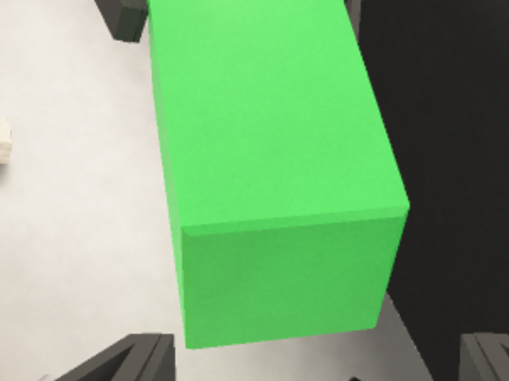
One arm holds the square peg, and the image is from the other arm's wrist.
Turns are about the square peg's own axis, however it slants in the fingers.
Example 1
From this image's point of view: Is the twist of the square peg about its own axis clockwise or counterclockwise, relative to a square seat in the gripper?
counterclockwise

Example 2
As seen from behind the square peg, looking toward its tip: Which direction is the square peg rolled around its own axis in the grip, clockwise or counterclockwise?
clockwise

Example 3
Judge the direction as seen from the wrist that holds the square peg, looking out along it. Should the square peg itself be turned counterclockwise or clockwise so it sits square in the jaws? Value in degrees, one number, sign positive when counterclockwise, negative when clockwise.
17
